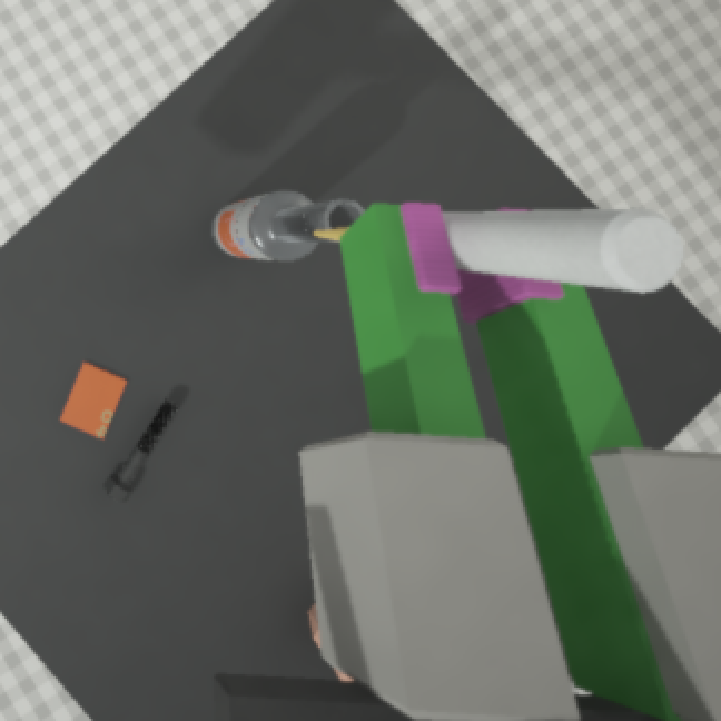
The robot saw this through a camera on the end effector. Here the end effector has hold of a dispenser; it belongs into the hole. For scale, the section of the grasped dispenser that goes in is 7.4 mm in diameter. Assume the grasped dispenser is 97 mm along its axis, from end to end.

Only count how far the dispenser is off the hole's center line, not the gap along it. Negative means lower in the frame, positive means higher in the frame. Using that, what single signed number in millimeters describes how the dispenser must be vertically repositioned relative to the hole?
+3 mm

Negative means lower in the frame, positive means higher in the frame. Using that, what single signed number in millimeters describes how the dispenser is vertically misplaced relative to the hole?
-3 mm

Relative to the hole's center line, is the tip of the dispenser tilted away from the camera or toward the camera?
Toward

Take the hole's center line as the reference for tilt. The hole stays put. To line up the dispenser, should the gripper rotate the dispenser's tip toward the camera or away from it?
Rotate the tip 2° away from the camera.

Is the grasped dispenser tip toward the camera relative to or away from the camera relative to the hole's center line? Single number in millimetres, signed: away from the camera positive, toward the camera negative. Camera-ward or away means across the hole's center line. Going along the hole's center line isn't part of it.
-12

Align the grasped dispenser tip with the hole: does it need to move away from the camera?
Yes
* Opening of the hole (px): (345, 220)
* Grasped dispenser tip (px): (316, 233)
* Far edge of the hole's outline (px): (361, 219)
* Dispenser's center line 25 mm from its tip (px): (358, 235)
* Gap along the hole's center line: 6 mm
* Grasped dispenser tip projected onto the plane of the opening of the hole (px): (308, 233)
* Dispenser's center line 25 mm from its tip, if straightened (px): (355, 231)
